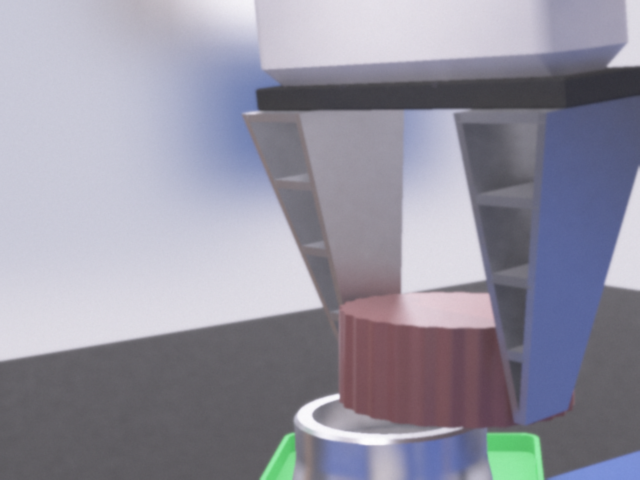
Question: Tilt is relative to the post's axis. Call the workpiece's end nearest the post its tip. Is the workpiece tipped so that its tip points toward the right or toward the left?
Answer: Its tip points toward the left.

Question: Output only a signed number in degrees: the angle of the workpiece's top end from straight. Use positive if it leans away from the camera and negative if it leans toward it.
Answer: 2

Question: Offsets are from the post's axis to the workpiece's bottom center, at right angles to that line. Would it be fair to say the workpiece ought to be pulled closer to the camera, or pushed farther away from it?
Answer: pushed

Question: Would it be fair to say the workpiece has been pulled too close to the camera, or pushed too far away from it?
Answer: pulled

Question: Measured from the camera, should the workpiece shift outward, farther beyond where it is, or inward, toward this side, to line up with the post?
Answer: Outward

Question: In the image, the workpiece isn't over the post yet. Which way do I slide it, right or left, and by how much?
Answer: Left, 16.6 mm

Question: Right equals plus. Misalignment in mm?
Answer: 16.6 mm

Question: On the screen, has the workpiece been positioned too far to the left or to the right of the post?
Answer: It has been positioned too far to the right.
